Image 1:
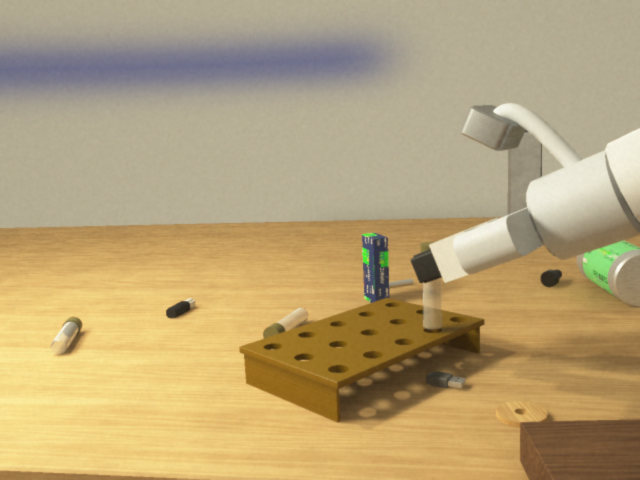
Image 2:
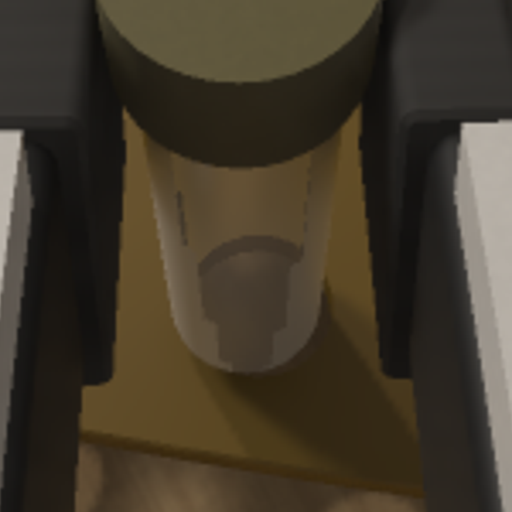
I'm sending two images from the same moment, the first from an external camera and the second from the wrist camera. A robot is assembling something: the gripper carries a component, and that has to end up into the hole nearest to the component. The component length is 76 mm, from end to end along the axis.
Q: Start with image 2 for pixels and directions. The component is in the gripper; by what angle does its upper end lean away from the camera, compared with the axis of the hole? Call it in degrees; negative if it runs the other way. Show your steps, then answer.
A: Tip at (245, 304)
50 mm back along its center line: (241, 115)
If it were straight, that would be at (241, 115)
The difference has a component of 0.0 px towards the camera
At about 11.42 px/mm, that's 0.0 / 11.42 = 0.0 mm
Its upper end leans asin(0.0 / 50) = 0° that way
Answer: 0
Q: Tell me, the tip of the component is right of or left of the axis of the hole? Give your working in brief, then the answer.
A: Tip at (245, 304), hole at (258, 304)
Gap along the axis ≈ 3.3 mm
Pushed straight in, it lands at (245, 313)
Its miss has a component of 12.9 px left
Scale that way ≈ 8.95 px/mm
Offset = 12.9 / 8.95 = 1.4 mm
Answer: left
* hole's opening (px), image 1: (432, 330)
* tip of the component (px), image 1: (432, 327)
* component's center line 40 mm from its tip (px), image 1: (432, 284)
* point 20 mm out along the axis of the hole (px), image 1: (432, 308)
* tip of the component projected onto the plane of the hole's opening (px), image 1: (432, 330)
